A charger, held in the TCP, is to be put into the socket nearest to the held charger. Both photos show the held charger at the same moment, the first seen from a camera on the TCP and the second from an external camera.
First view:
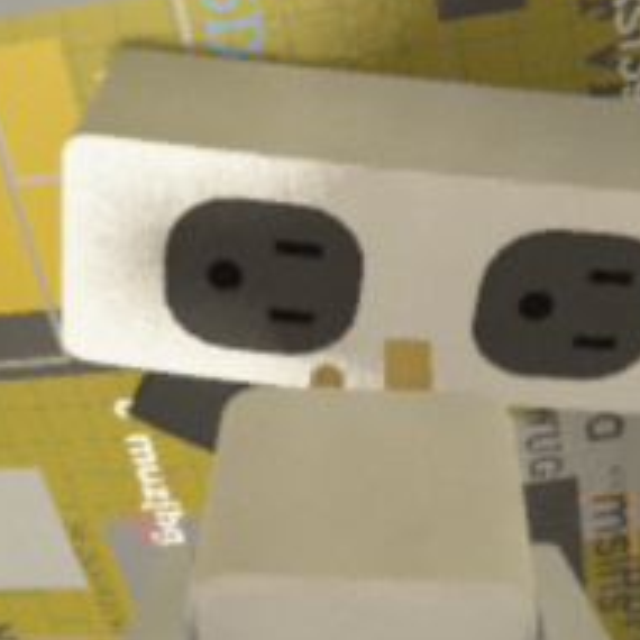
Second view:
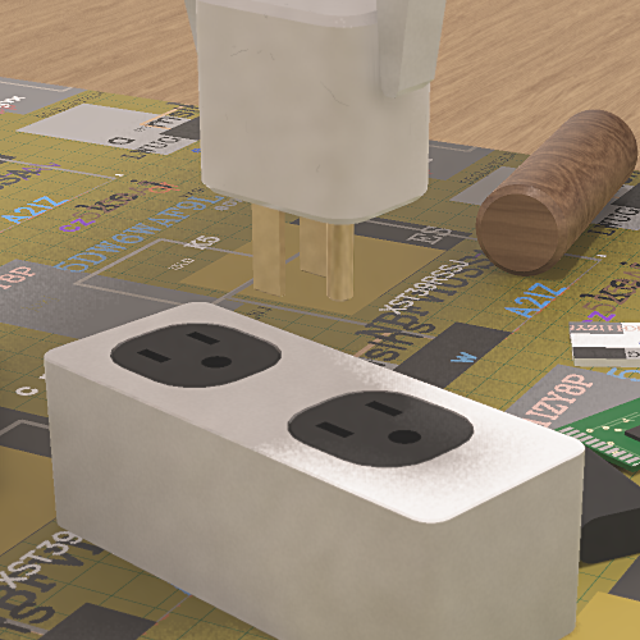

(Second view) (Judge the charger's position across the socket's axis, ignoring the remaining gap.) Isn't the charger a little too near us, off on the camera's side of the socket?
No

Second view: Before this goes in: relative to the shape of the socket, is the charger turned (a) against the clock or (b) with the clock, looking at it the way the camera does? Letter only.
a

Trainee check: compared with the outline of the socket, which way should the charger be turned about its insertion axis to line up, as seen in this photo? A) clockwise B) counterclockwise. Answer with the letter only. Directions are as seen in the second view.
A

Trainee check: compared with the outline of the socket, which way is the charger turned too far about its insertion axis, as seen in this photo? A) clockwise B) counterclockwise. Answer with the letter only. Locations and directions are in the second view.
B

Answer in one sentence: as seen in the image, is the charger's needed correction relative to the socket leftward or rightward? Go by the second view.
Its needed correction is rightward.

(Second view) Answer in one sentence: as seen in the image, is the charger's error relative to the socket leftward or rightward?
Its error is leftward.
